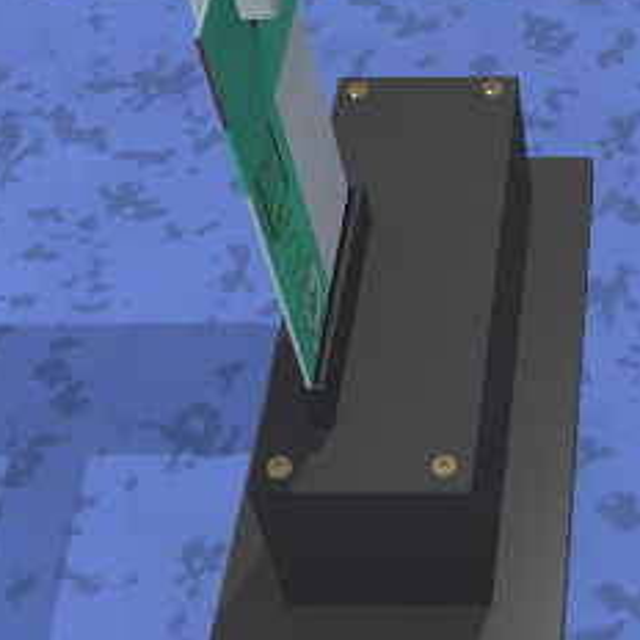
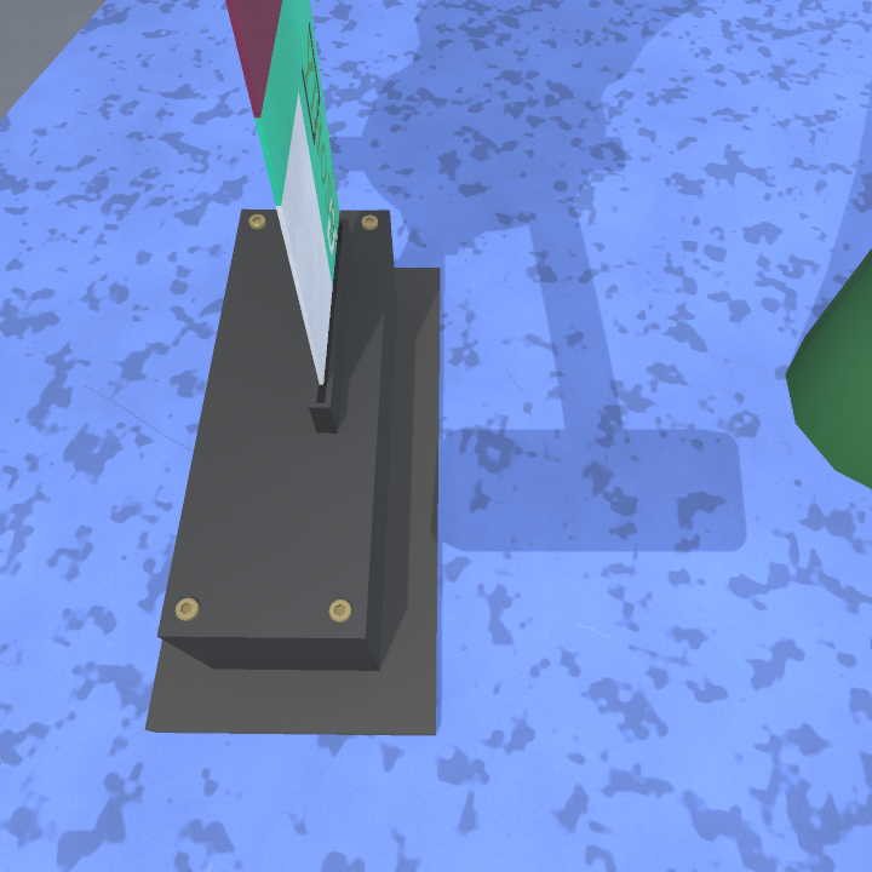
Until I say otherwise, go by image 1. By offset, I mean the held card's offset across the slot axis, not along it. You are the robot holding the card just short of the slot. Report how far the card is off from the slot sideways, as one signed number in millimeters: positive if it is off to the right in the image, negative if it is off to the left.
-1.0 mm
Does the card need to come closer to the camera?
No.
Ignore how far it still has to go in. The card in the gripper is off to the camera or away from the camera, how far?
To the camera, 2.7 mm.
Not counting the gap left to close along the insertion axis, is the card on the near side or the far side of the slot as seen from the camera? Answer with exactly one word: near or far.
near
